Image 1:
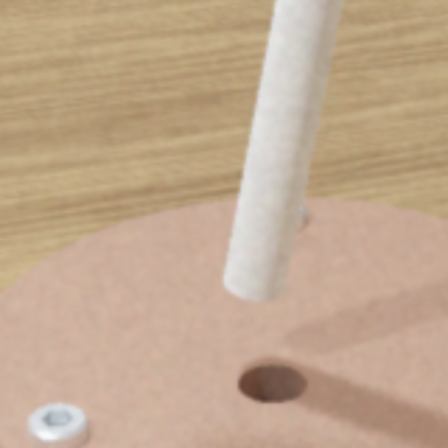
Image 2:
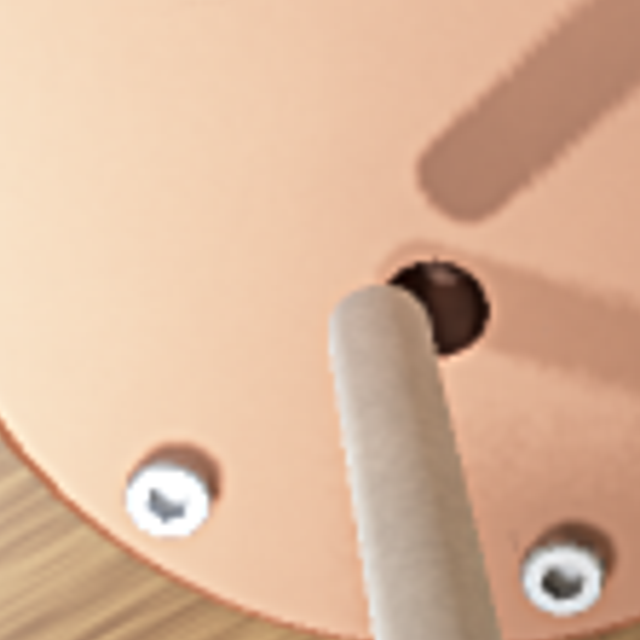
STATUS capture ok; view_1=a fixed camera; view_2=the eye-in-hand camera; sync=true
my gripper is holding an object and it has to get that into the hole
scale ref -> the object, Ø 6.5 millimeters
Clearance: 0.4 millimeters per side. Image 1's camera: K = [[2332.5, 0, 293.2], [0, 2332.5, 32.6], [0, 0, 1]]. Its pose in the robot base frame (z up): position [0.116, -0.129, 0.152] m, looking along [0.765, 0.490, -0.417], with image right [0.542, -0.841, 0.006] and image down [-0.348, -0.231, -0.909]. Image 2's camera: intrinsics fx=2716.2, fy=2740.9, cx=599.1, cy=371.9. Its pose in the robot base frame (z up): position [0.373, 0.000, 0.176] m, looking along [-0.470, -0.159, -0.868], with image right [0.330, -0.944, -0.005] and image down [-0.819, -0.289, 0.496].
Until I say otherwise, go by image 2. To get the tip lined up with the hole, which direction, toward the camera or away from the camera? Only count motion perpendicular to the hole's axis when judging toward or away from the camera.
Away

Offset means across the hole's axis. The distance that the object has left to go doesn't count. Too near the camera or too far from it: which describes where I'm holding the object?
Too near the camera.

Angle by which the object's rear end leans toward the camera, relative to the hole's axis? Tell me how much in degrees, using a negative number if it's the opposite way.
4.2

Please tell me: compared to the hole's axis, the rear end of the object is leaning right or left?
Right

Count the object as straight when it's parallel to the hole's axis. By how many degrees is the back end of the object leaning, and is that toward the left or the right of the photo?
8.8°, toward the right.
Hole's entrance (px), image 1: (272, 383)
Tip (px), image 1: (254, 284)
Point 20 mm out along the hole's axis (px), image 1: (273, 215)
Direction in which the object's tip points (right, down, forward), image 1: [-0.17, 0.90, 0.40]
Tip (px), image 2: (378, 331)
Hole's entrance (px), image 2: (434, 309)
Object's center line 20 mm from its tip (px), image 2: (408, 486)
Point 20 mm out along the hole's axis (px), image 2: (415, 468)
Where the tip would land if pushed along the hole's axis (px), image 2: (389, 261)
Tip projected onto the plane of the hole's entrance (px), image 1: (254, 362)

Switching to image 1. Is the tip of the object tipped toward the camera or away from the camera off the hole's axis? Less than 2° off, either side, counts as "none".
none
